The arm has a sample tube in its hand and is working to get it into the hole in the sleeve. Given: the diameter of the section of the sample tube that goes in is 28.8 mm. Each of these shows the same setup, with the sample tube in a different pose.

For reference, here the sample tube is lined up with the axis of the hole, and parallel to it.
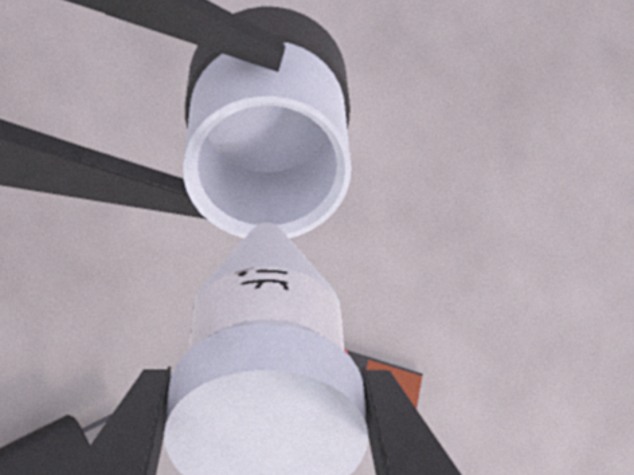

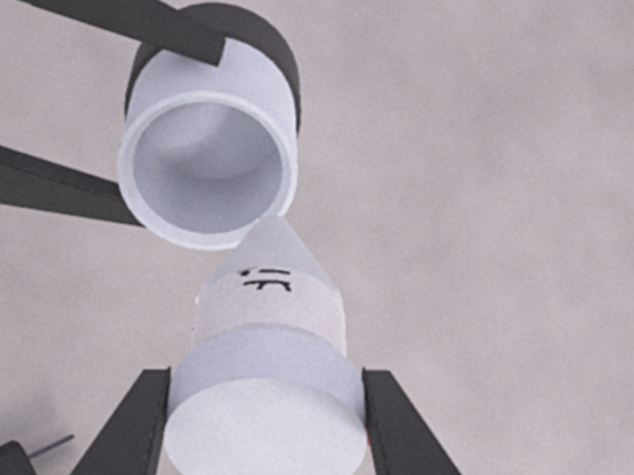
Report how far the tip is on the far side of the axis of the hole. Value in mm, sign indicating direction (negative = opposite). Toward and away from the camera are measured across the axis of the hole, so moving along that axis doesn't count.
5.6

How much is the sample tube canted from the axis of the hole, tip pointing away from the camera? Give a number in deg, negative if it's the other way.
-5

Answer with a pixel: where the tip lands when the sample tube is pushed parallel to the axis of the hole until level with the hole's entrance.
(272, 201)

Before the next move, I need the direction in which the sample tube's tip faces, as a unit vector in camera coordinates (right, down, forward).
[0.03, -0.75, 0.66]

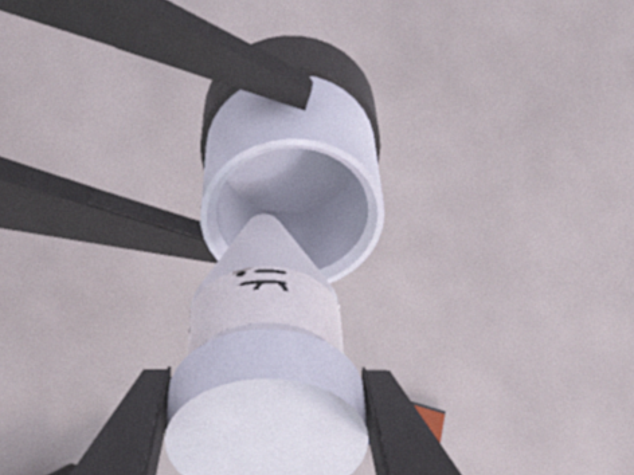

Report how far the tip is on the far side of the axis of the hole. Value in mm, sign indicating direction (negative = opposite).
0.7

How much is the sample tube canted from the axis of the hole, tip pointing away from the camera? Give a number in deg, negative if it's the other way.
-3

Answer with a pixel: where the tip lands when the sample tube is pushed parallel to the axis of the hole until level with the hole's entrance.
(263, 223)

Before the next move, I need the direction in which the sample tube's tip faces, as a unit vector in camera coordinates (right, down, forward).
[0.00, -0.75, 0.66]

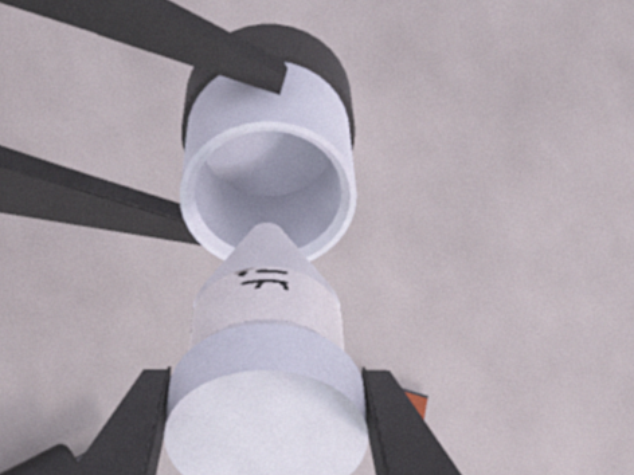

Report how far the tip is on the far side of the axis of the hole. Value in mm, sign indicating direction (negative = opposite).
1.8

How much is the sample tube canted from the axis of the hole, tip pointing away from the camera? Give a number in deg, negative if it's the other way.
0

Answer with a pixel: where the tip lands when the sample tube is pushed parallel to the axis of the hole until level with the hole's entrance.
(266, 207)

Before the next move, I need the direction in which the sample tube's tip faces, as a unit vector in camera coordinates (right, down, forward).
[0.01, -0.71, 0.70]

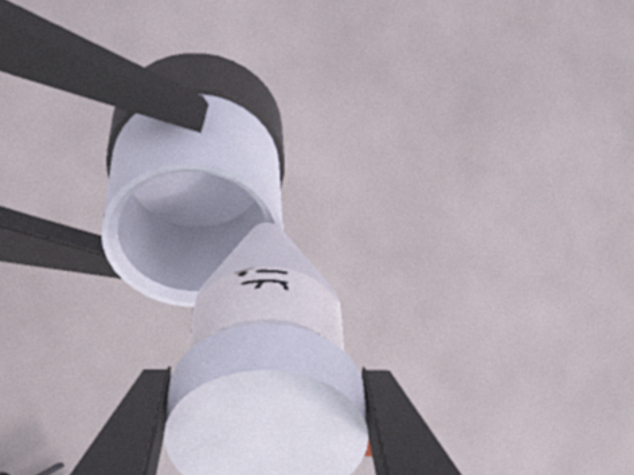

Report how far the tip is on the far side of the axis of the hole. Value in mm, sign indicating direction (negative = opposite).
-1.7

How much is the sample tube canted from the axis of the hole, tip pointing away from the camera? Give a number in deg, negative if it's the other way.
2

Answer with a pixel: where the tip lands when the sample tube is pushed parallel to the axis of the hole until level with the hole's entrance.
(266, 234)

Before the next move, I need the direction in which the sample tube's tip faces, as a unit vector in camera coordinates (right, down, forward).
[0.01, -0.71, 0.70]

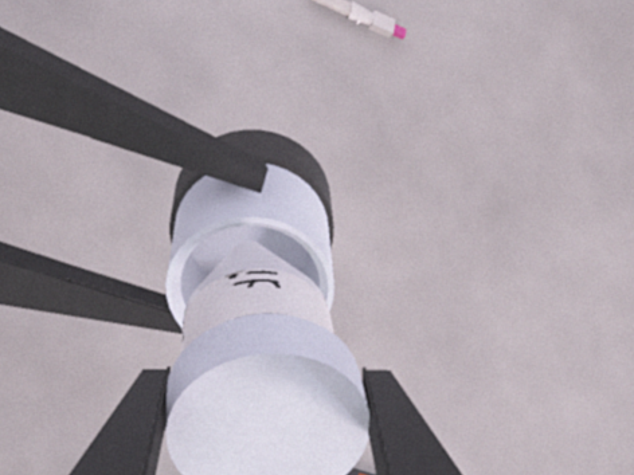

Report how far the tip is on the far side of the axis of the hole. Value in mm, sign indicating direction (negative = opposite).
-13.6

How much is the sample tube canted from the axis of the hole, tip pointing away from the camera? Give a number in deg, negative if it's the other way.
0

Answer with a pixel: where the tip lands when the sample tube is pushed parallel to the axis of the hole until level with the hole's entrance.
(248, 240)

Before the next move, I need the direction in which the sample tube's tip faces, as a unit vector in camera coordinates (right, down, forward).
[-0.07, -0.63, 0.78]

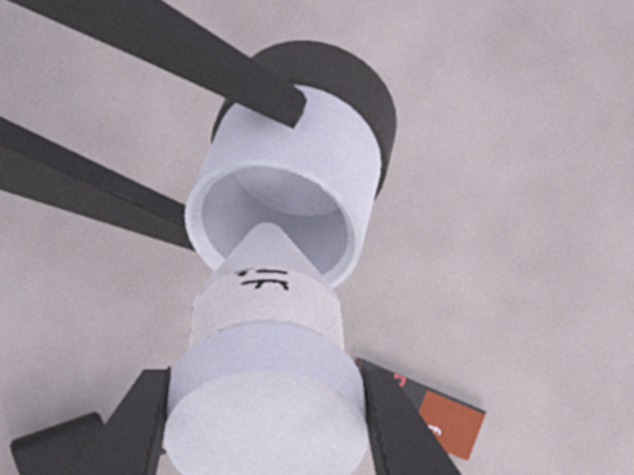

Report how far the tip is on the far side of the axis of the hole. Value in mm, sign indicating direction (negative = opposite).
-0.4

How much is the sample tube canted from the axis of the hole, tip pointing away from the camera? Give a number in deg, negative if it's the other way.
9

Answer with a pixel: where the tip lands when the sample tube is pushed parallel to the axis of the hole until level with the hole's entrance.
(268, 231)

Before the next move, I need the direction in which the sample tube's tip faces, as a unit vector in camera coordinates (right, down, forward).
[0.01, -0.71, 0.70]

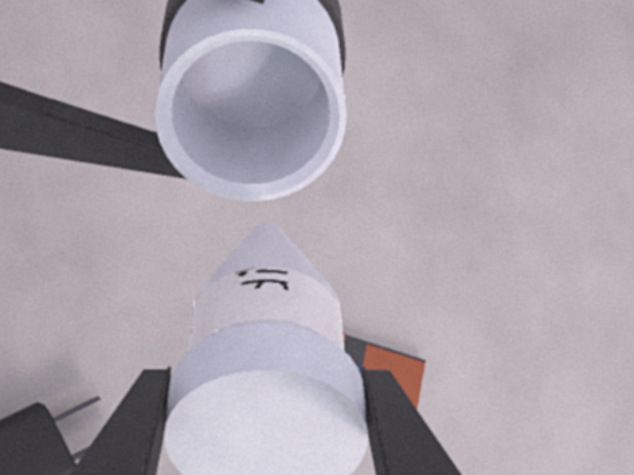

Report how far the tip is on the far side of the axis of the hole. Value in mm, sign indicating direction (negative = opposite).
21.9

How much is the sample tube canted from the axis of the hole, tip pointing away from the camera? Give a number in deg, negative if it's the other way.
0

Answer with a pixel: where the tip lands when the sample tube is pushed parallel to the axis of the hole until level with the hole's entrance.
(266, 210)

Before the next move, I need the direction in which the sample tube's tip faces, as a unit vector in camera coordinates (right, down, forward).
[0.01, -0.71, 0.70]
